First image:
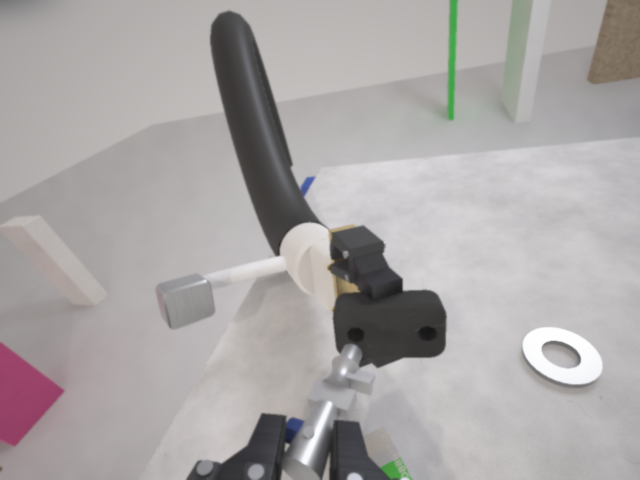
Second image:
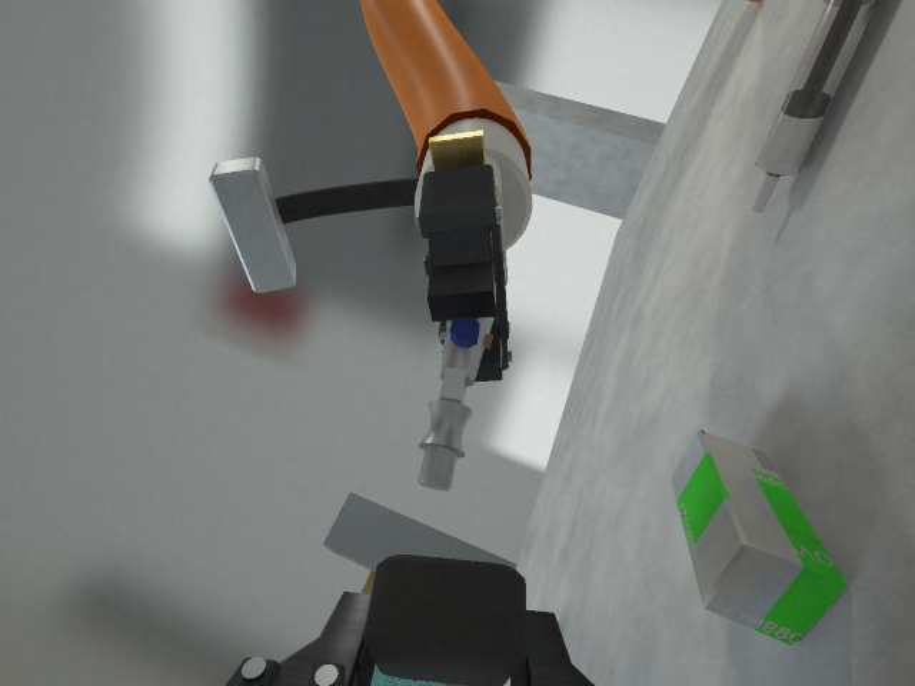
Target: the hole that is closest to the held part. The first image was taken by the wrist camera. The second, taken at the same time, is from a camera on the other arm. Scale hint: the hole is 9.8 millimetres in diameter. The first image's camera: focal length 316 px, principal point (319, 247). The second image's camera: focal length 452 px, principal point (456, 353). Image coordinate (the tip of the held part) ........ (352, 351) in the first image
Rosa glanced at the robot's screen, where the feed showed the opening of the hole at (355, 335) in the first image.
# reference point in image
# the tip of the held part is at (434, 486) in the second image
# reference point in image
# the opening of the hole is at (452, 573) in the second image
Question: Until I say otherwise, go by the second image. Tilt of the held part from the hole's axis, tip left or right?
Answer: left
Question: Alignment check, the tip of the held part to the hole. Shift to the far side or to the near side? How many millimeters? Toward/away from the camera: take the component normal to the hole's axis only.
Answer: 0.2 mm to the far side
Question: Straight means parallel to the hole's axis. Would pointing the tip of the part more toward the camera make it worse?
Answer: No
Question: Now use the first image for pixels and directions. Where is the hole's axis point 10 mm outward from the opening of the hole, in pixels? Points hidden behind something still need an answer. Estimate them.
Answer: (355, 347)
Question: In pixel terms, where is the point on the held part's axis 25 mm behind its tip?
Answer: (334, 394)
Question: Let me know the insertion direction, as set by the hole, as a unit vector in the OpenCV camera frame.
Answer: [0.13, -0.36, 0.92]
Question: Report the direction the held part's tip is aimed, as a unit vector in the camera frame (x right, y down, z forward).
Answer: [0.40, -0.46, 0.79]
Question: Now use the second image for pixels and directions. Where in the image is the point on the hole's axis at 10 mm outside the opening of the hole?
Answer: (456, 532)
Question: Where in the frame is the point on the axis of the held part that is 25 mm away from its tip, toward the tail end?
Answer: (452, 402)
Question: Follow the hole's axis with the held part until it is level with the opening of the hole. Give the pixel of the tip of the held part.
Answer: (423, 570)
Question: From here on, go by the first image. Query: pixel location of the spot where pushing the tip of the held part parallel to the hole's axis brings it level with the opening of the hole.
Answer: (354, 324)
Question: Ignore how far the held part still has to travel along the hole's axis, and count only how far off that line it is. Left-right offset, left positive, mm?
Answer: 1.1 mm
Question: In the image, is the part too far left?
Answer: Yes
